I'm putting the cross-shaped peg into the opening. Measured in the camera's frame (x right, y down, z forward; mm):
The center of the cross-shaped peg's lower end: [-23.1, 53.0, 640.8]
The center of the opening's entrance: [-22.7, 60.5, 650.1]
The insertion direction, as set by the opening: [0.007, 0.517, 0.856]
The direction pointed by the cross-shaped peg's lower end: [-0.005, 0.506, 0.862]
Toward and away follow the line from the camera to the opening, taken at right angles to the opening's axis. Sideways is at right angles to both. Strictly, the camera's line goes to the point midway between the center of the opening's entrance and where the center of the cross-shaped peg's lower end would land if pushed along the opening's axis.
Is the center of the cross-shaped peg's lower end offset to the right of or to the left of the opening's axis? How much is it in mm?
0 mm

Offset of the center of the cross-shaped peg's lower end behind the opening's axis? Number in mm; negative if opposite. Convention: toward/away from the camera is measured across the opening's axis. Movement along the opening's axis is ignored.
+2

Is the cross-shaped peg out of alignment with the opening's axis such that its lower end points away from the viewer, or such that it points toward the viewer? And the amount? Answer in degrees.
away, 1°

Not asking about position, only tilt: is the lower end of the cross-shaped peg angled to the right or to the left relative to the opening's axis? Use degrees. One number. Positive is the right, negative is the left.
-1
